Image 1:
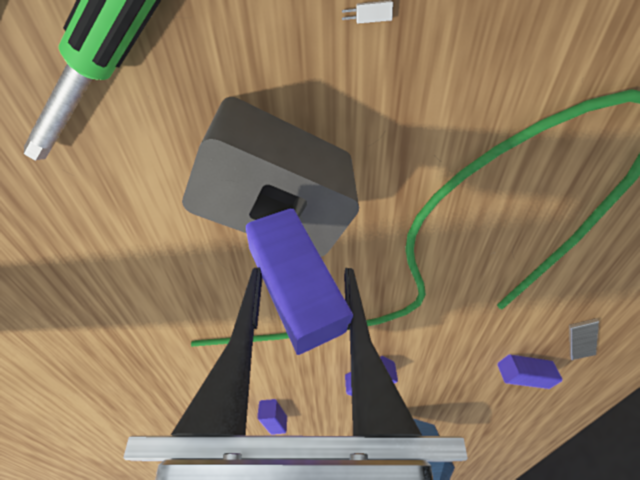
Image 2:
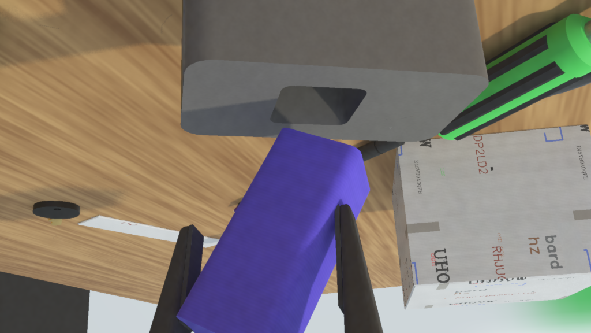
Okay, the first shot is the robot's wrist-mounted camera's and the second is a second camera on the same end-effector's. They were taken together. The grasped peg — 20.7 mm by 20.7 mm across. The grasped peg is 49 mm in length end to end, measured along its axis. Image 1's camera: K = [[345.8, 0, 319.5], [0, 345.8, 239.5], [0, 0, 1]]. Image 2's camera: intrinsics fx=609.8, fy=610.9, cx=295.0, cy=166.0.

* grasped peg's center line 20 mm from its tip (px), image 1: (291, 269)
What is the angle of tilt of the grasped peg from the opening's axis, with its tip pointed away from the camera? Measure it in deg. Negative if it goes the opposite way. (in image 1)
-10
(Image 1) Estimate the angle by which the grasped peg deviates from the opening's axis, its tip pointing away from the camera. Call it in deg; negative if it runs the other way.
-10
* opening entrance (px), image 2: (316, 106)
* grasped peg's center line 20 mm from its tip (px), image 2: (290, 231)
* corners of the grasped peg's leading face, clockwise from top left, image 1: (245, 223), (294, 207), (294, 236), (250, 252)
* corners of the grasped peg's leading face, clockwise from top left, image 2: (279, 125), (360, 147), (371, 194), (298, 172)
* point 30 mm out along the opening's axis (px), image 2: (324, 223)
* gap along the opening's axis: 15 mm
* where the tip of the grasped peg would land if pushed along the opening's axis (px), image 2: (322, 106)
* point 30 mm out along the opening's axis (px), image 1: (271, 257)
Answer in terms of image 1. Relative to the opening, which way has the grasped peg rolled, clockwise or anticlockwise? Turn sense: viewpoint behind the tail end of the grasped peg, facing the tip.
anticlockwise
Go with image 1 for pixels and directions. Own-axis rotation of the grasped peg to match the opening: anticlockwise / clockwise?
clockwise
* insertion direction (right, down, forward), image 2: [-0.05, -0.94, 0.34]
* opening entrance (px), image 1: (277, 209)
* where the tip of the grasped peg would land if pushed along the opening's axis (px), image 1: (274, 208)
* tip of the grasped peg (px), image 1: (271, 230)
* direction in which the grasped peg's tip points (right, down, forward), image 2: [0.43, -0.80, 0.41]
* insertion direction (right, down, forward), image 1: [-0.01, -0.68, 0.73]
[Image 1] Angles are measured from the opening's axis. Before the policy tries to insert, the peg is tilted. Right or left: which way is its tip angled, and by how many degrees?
Left, 28 degrees
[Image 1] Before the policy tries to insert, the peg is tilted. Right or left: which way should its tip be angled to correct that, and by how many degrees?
Right, 28 degrees
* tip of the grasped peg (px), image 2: (326, 160)
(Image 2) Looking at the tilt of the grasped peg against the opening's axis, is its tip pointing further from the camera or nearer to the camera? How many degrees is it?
9° further
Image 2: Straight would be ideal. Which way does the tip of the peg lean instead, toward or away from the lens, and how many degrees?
Away from the lens, 9°
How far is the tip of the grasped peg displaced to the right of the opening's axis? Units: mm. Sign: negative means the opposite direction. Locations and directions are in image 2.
+1
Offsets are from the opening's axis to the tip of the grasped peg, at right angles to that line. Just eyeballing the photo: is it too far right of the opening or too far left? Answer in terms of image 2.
It's too far right.
